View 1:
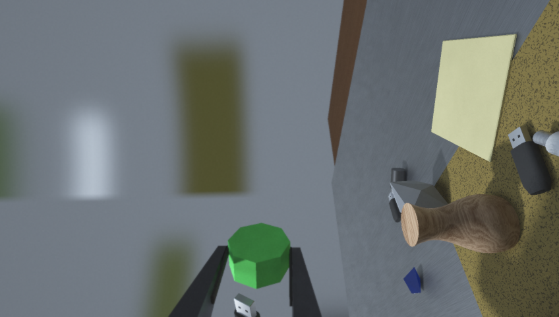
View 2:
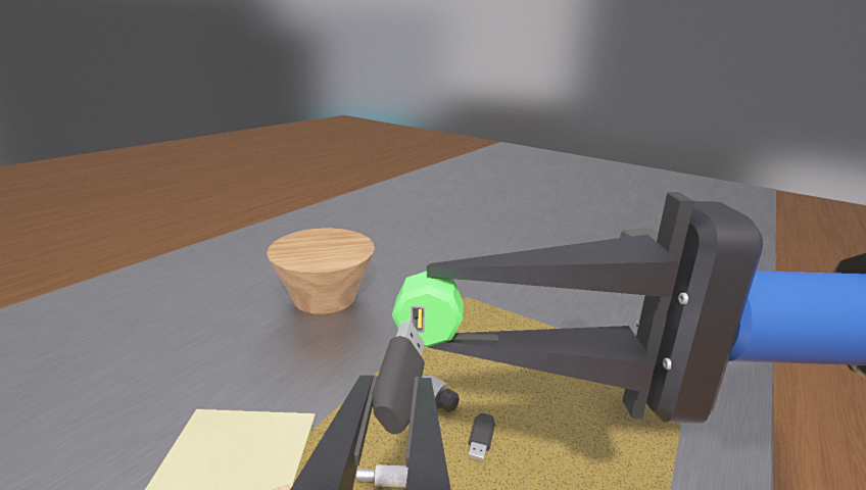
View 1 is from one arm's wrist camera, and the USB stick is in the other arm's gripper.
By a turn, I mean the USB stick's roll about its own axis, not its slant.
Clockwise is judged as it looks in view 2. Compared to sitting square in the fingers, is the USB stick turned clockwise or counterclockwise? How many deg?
counterclockwise, 31°
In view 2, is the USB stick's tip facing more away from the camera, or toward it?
away
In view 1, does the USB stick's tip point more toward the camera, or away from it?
toward
